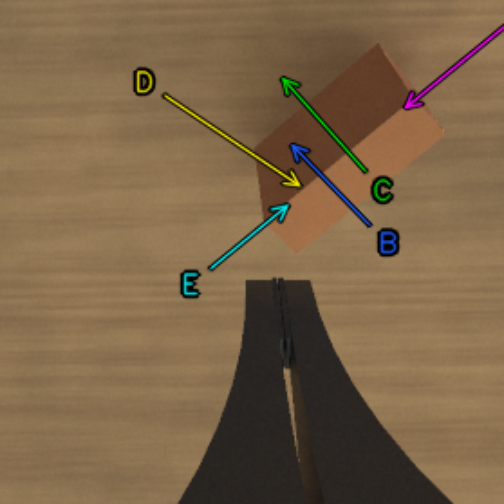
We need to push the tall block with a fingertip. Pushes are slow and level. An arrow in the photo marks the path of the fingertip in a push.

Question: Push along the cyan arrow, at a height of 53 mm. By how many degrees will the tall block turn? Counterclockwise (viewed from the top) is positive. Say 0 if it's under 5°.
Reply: 0
